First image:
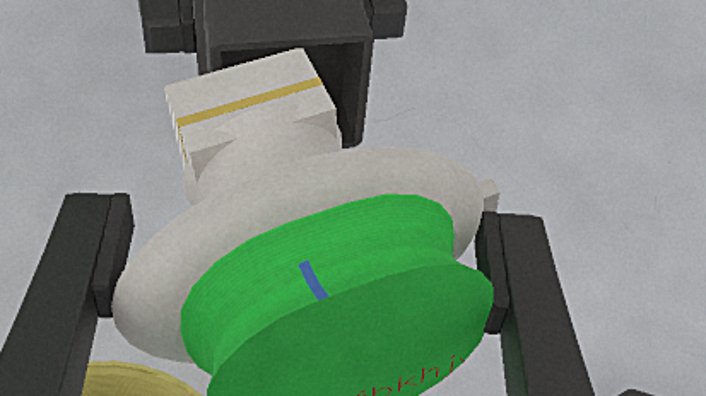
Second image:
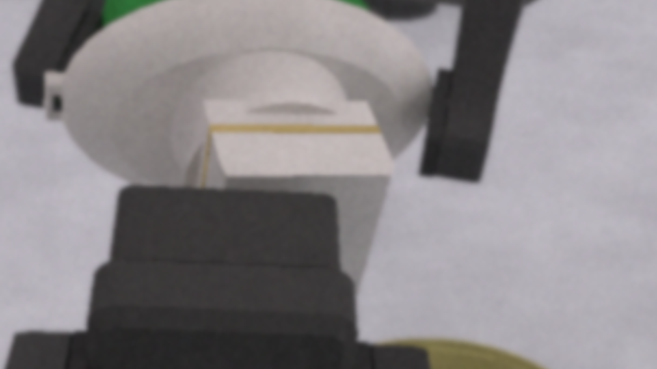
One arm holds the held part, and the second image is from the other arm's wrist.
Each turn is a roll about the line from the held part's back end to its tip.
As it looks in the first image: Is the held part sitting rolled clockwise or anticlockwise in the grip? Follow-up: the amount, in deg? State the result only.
Anticlockwise, 5°
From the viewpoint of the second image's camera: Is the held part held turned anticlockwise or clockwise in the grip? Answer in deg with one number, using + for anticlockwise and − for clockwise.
-5
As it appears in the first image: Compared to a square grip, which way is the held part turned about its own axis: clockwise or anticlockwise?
Anticlockwise
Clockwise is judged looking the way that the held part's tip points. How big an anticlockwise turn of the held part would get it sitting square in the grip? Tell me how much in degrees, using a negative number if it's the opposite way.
-5
